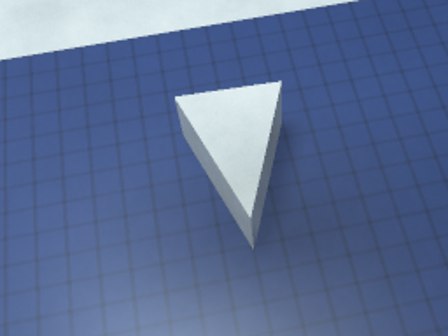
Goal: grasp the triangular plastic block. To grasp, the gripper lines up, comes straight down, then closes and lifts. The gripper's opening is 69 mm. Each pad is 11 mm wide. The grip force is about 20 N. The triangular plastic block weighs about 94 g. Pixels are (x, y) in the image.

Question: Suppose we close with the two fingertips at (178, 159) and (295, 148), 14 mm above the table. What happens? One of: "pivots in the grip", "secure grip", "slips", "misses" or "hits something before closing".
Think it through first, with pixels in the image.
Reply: Way in: clear.
The fingers overlap it by 25 mm from their tips.
Width at the pads: 45 mm
Once gripped, the pads press on it about 20° from head-on.
Weight: about 94 g
Center of mass: (237, 148), 1 mm horizontally from the middle of where it's gripped
The pads can hold that.
Answer: secure grip
